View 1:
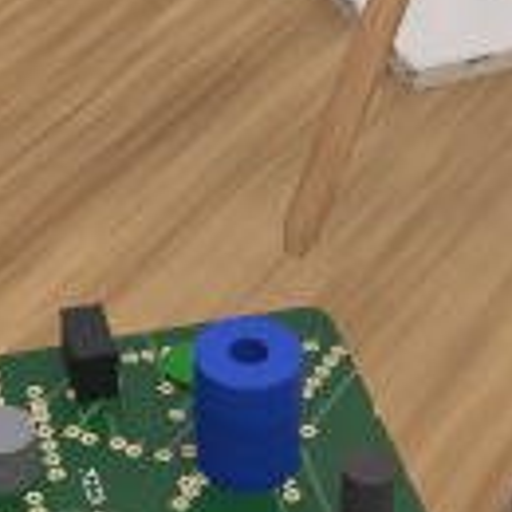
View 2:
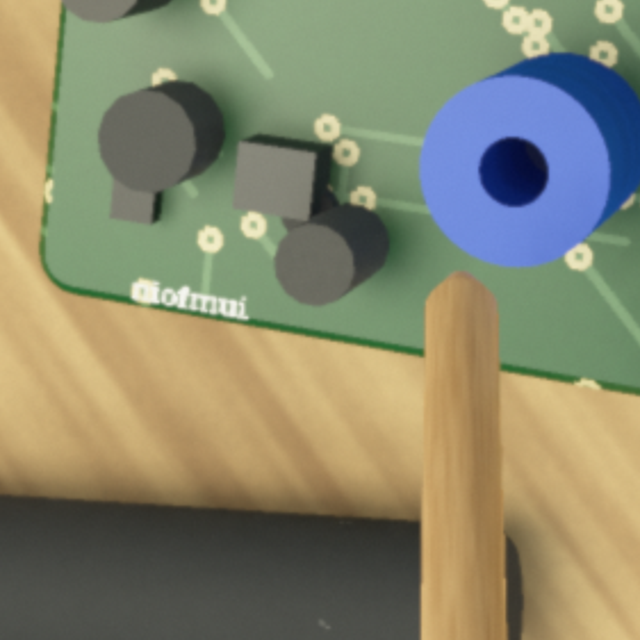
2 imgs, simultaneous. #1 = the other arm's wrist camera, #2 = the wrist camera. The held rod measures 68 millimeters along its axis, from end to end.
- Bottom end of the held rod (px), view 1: (292, 254)
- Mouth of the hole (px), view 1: (248, 351)
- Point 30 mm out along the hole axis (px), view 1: (250, 115)
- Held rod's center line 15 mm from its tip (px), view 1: (342, 120)
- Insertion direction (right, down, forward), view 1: [0.04, 0.87, 0.49]
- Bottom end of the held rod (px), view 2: (461, 282)
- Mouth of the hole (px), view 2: (513, 171)
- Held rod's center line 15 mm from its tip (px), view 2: (462, 459)
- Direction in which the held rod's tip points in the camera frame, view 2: [0.10, -0.54, 0.83]
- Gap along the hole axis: 12 mm
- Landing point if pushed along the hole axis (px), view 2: (506, 246)
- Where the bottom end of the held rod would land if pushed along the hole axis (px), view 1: (290, 343)
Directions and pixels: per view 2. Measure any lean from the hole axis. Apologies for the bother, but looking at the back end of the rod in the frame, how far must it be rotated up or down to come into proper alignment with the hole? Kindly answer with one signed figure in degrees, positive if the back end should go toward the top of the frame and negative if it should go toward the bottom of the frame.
+26.4°
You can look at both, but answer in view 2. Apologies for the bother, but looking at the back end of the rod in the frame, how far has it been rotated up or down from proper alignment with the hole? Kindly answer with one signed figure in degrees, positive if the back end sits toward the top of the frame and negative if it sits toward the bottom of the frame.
-26.4°
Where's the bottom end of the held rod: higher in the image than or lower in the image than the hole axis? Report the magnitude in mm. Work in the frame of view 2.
5 mm lower
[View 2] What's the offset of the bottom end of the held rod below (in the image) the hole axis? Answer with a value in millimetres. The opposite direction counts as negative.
5
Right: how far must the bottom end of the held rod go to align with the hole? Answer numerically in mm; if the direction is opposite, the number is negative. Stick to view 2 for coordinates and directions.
0
